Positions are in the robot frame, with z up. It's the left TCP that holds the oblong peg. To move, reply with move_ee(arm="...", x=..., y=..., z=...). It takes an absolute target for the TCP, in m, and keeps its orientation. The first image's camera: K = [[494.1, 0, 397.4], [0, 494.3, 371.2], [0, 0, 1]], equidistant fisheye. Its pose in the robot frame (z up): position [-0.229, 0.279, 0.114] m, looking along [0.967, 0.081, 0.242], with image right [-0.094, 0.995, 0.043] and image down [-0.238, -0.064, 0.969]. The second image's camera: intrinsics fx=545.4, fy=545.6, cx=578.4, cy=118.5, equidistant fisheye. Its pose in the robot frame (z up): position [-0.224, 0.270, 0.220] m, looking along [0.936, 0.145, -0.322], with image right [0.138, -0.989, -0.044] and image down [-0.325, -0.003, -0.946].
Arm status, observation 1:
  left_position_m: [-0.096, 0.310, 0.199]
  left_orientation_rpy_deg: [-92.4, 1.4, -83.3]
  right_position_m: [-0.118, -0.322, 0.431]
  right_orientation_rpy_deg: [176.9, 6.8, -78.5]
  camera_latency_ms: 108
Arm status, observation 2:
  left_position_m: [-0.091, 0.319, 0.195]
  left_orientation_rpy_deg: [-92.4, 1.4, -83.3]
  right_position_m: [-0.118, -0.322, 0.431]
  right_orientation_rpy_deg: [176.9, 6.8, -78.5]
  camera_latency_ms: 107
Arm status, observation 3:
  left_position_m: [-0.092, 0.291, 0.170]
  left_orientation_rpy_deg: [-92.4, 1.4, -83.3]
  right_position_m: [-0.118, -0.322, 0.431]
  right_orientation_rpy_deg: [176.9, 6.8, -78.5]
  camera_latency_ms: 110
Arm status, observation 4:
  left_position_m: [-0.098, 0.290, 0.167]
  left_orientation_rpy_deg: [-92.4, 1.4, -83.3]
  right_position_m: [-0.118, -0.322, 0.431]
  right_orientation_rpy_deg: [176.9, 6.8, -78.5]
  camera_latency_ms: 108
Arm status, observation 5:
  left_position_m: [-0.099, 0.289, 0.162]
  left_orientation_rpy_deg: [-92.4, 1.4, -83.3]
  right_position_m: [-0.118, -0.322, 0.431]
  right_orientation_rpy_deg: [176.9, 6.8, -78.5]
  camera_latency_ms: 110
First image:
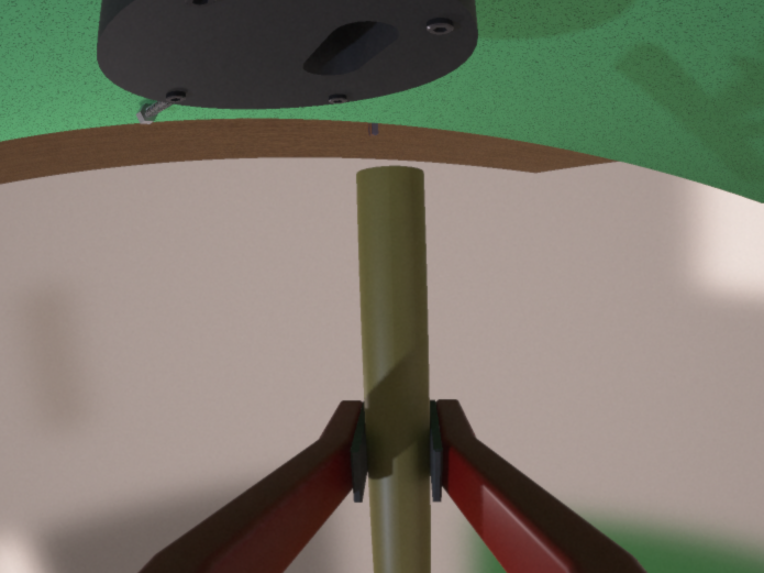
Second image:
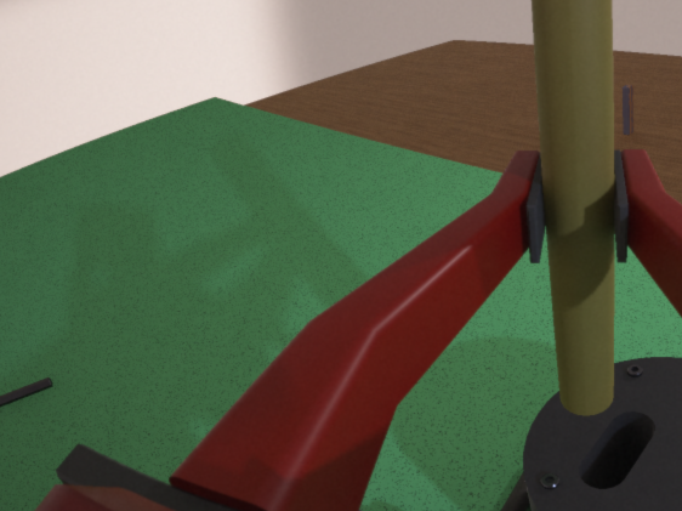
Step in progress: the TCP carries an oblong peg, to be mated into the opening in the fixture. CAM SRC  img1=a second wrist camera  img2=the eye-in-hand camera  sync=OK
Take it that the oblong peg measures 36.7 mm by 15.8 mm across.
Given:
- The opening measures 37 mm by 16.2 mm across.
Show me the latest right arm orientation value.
[176.9, 6.8, -78.5]

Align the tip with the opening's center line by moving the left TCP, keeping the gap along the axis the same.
move_ee(arm="left", x=-0.104, y=0.279, z=0.162)

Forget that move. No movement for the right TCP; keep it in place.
move_ee(arm="right", x=-0.118, y=-0.322, z=0.431)
